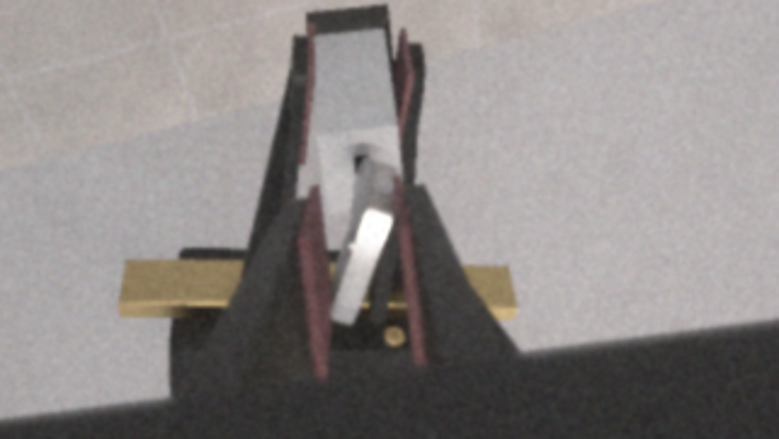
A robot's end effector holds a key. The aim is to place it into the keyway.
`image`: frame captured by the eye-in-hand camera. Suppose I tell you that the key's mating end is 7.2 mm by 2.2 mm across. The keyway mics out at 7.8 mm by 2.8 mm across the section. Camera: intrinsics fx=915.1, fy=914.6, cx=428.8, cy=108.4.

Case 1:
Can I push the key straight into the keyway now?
No. Tilt the key's tail end 28.6° away from the camera, pivoting on its tip. Turn it 25.7° counterclockwise, as seen from its tail end. Then push it straight in.

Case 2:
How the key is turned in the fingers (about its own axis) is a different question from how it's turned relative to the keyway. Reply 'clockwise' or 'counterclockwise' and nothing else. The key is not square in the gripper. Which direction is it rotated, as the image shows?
clockwise

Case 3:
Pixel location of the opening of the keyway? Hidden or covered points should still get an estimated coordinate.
(362, 171)

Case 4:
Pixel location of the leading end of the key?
(362, 174)

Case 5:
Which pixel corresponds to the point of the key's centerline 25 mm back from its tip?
(362, 208)

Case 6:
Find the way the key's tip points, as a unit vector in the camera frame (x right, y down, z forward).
[-0.07, -0.14, 0.99]

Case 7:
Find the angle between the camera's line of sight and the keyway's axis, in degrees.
40.7

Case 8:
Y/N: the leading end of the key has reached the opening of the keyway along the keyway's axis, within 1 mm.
Yes

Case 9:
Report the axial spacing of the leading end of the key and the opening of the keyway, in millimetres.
0.8

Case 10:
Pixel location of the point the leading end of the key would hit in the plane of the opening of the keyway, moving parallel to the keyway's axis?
(362, 171)

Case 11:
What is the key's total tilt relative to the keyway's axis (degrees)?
28.6
